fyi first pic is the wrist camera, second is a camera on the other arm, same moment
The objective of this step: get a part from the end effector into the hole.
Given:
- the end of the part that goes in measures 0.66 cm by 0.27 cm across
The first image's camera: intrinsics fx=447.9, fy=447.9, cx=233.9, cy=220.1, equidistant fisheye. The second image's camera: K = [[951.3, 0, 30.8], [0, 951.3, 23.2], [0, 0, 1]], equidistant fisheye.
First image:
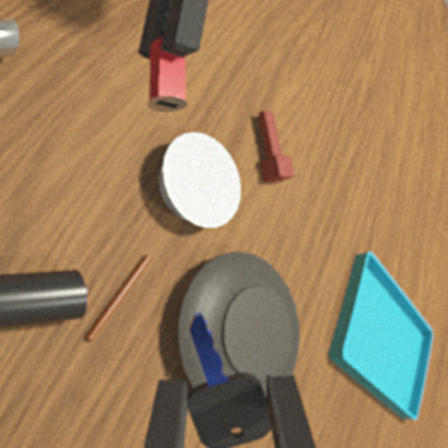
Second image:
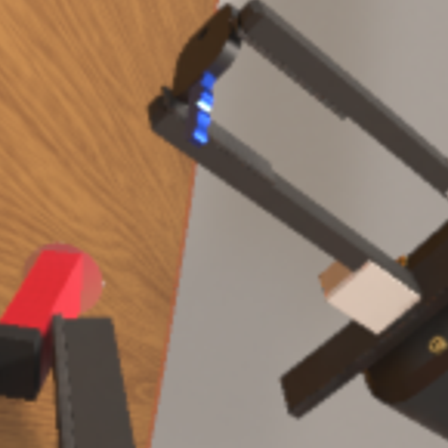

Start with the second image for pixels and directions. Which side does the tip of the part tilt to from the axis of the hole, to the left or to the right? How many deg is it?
right, 9 degrees

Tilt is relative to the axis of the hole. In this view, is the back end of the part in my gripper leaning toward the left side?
Yes

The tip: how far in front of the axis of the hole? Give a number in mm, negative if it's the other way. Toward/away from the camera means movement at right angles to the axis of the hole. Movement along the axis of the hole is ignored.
4.3

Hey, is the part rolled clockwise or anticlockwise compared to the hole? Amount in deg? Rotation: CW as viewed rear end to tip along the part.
anticlockwise, 38 degrees

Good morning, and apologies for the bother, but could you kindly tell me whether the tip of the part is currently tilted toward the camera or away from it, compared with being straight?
Away

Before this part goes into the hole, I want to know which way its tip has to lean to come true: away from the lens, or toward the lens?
Toward the lens
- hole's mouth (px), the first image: (167, 104)
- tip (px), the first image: (197, 314)
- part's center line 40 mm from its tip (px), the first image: (238, 435)
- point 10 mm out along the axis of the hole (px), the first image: (167, 134)
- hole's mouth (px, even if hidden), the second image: (62, 280)
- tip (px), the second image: (196, 142)
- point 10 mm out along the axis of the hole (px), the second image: (78, 250)
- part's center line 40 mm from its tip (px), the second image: (210, 32)
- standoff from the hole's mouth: 63.1 mm
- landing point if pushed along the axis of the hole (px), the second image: (143, 289)
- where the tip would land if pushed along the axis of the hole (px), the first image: (191, 90)

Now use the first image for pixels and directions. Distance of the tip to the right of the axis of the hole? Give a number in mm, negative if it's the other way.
7.3

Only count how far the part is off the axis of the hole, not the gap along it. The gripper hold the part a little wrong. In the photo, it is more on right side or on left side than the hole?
Right side

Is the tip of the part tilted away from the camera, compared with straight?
No
